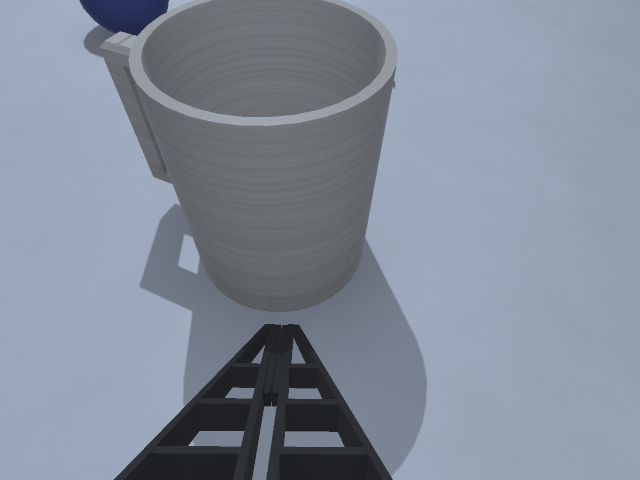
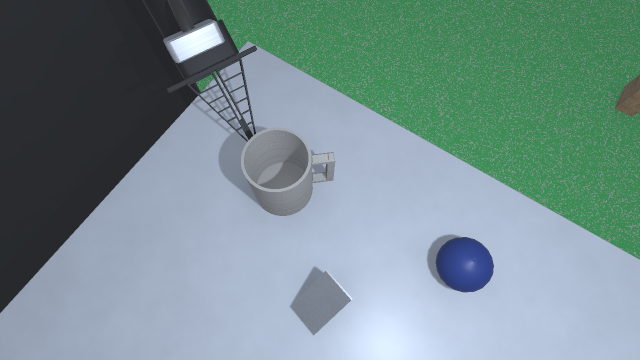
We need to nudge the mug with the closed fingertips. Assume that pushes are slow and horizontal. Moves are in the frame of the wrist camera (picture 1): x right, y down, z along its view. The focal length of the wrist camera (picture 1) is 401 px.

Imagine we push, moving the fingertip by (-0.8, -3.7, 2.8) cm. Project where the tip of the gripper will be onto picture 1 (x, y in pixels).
(267, 224)

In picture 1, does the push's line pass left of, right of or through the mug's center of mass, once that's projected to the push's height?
Through it

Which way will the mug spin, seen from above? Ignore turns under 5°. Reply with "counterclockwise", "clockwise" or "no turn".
no turn

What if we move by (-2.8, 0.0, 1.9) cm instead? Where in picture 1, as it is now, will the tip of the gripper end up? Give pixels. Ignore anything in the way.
(213, 318)

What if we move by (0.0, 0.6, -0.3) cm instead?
(281, 350)
